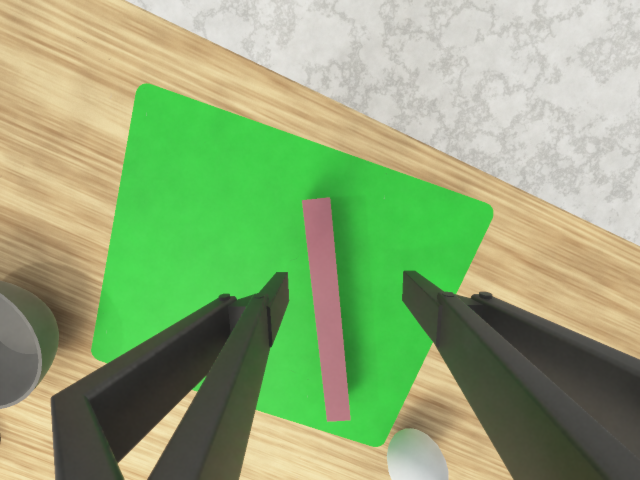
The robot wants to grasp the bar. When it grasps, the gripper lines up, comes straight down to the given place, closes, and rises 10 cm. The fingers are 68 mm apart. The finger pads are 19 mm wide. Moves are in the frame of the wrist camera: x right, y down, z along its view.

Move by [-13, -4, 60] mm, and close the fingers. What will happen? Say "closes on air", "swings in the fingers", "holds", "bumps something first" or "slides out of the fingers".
holds

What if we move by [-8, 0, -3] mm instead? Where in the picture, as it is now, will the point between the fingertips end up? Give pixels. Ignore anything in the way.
[332, 287]

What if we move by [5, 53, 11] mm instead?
[351, 365]

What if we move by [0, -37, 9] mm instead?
[343, 225]

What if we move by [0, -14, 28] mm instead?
[341, 259]
